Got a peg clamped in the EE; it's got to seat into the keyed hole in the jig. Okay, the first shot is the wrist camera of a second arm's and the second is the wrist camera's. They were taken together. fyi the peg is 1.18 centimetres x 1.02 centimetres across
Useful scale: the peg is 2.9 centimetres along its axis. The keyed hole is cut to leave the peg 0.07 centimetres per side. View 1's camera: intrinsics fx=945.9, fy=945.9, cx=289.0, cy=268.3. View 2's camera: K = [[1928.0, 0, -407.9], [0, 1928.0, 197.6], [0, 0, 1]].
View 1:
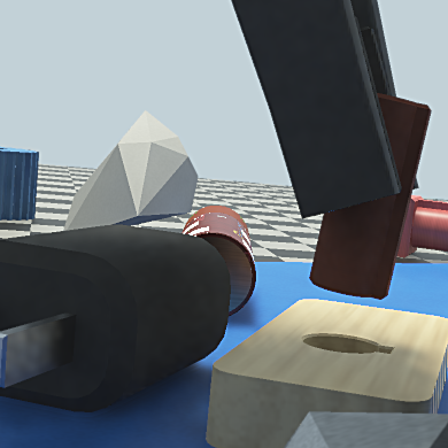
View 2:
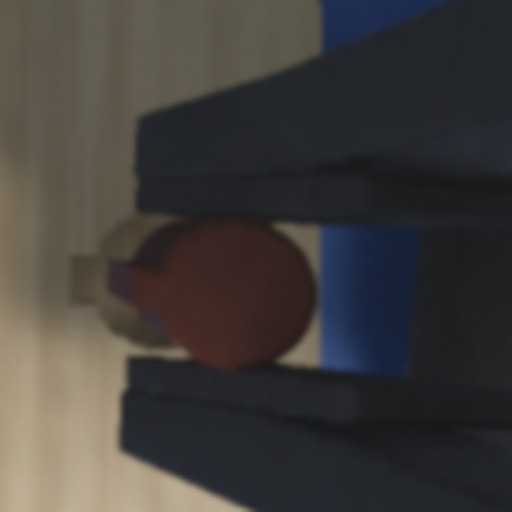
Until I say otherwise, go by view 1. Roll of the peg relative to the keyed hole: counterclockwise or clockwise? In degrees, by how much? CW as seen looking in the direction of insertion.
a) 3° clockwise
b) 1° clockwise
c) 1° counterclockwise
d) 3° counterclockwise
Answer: a

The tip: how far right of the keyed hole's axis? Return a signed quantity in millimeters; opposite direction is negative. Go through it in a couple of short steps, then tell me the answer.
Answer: Tip at (341, 289), keyed hole at (341, 343)
Gap along the axis ≈ 8.1 mm
Pushed straight in, it lands at (335, 342)
Its miss has a component of 6.0 px left
Scale that way ≈ 6.7 px/mm
Offset = 6.0 / 6.7 = 0.9 mm
Answer: -0.9

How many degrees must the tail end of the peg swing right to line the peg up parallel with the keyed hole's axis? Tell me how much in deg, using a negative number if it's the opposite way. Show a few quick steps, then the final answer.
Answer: Tip at (341, 289)
20 mm back along its center line: (372, 156)
If it were straight, that would be at (356, 154)
The difference has a component of 15.4 px right
At about 6.89 px/mm, that's 15.4 / 6.89 = 2.2 mm
Its tail end leans asin(2.2 / 20) = 6° that way, so its tip points left
Answer: -6
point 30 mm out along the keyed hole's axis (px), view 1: (364, 141)
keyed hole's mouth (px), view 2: (161, 279)
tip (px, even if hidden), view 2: (193, 280)
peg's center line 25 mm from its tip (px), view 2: (231, 292)
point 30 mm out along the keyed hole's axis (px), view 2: (248, 283)
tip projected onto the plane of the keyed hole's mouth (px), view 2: (172, 279)
